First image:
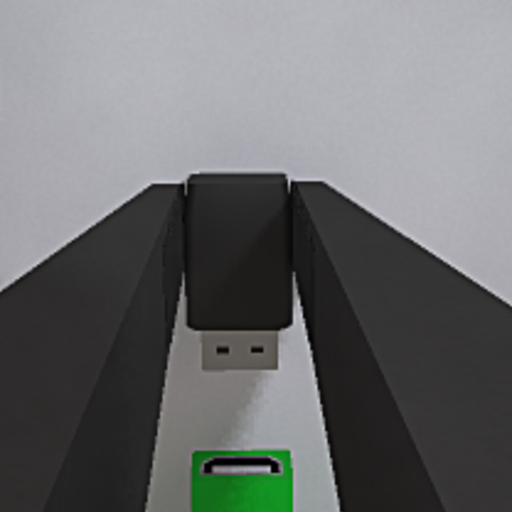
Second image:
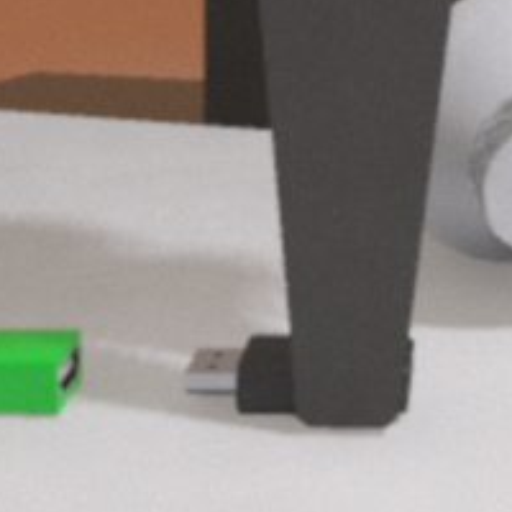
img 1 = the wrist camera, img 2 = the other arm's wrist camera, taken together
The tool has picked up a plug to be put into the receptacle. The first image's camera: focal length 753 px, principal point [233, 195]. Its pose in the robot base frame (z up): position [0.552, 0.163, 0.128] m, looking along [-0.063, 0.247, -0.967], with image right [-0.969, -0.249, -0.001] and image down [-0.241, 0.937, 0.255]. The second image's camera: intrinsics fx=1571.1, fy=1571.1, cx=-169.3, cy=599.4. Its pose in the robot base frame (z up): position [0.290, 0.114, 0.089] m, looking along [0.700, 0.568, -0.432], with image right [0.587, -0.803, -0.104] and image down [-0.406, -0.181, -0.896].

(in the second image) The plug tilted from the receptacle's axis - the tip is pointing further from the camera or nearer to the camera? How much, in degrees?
0°
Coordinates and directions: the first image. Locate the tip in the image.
[239, 365]
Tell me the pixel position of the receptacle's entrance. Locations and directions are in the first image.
[241, 465]
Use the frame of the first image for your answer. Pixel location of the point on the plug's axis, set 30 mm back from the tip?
[237, 211]
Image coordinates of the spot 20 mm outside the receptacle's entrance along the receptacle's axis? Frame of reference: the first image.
[240, 372]
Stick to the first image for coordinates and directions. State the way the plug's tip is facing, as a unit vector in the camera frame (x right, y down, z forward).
[0.01, 0.97, 0.26]
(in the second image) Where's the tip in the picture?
[190, 373]
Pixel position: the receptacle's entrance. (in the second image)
[69, 371]
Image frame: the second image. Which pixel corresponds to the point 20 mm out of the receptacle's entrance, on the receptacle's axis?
[182, 372]
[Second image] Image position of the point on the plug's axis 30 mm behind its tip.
[371, 375]
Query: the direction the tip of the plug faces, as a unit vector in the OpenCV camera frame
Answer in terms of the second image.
[-0.93, -0.06, 0.37]
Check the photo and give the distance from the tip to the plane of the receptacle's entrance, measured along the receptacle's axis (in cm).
2.1 cm
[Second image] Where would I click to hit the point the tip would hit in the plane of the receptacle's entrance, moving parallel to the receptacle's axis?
[69, 371]
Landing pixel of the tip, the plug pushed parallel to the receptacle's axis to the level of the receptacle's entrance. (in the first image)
[241, 465]
